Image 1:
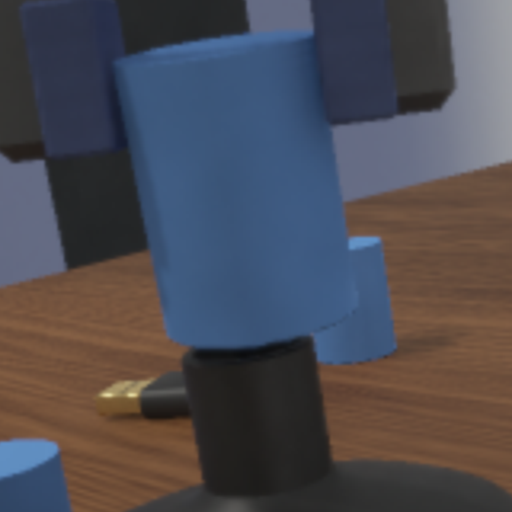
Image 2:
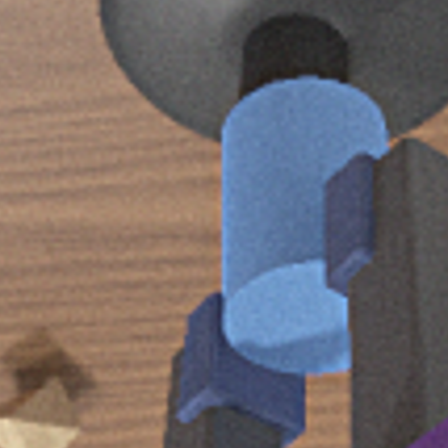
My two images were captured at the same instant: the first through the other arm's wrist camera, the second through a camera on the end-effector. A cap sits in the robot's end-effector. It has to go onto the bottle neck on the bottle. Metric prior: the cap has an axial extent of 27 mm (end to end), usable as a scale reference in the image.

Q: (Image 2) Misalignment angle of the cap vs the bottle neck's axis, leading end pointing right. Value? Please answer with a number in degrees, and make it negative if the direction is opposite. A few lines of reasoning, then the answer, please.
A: Leading end at (304,135)
20 mm back along its center line: (312,268)
If it were straight, that would be at (299,263)
The difference has a component of 13.3 px right
At about 9.29 px/mm, that's 13.3 / 9.29 = 1.4 mm
Its tail end leans asin(1.4 / 20) = 4° that way, so its leading end points left
Answer: -4
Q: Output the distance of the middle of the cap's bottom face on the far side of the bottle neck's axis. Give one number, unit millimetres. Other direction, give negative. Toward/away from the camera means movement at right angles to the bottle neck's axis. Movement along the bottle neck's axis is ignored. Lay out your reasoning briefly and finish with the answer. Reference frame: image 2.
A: Image 2: leading end at (304,135), bottle neck at (292,129)
Image 1: leading end at (262,318), bottle neck at (246,345)
Let g be the gap along the axis, d the offset away from image 2's camera, and s the offset to the right in image 2
s ≈ 1.4 mm
In image 2 it looks 0.6 mm out along the axis: 0.68 g + 0.73 d = 0.6
In image 1 it looks 2.5 mm out along the axis: 0.98 g - 0.09 d - 0.18 s = 2.5
Solving: g = 2.7 mm, d = -1.7 mm
Answer: -1.7
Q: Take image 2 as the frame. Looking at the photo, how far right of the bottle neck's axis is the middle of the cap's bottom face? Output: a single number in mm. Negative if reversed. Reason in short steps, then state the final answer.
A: Leading end at (304,135), bottle neck at (292,129)
Gap along the axis ≈ 2.6 mm
Pushed straight on, it lands at (304,120)
Its miss has a component of 11.5 px right
Scale that way ≈ 8.33 px/mm
Offset = 11.5 / 8.33 = 1.4 mm
Answer: 1.4
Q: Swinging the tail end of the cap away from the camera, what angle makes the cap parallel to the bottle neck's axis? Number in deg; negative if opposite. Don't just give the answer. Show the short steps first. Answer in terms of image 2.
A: If it were straight, the cap would be seen about 43° from end-on
It's seen about 46° from end-on
Its tail end leans 46 - 43 = 3° away from the camera, so its leading end points towards the camera
Answer: -3
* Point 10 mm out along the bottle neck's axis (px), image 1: (230,248)
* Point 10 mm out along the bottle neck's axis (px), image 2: (290,189)
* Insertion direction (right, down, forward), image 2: [0.01, -0.66, 0.75]
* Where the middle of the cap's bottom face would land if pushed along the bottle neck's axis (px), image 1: (266,343)
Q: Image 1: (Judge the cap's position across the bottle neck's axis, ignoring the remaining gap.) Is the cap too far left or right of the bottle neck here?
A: right
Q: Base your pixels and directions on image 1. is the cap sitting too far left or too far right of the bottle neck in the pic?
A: too far right
